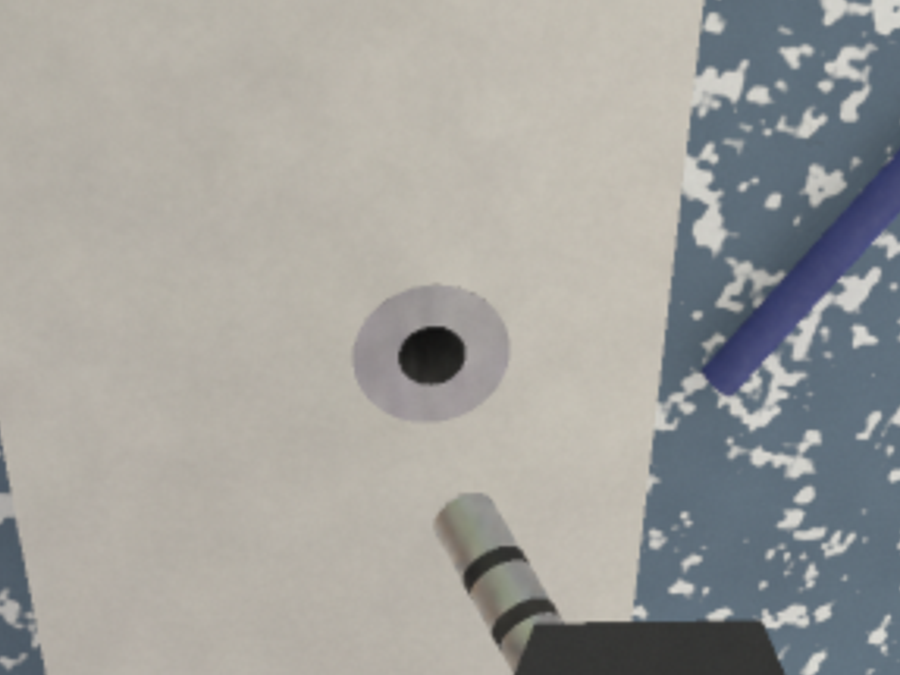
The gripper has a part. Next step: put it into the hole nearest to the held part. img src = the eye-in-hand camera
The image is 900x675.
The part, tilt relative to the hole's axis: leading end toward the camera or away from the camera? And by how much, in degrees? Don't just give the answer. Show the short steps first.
If it were straight, the part would be seen about 37° from end-on
It's seen about 57° from end-on
Its back end leans 57 - 37 = 20° away from the camera, so its leading end points toward the camera
Final answer: toward, 20 deg
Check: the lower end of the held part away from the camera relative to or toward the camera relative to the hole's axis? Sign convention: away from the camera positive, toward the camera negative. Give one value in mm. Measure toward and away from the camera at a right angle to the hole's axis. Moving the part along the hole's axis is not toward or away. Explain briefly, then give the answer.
Leading end at x=459, y=508, hole at x=432, y=355
Gap along the axis ≈ 18.4 mm
Pushed straight in, it lands at x=406, y=332
Its miss has a component of 29.0 px toward the camera
Scale that way ≈ 14.08 px/mm
Offset = 29.0 / 14.08 = 2.1 mm
Final answer: -2.1
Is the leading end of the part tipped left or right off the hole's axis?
left
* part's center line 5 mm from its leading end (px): x=499, y=580
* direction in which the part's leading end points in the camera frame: [-0.47, -0.76, 0.44]
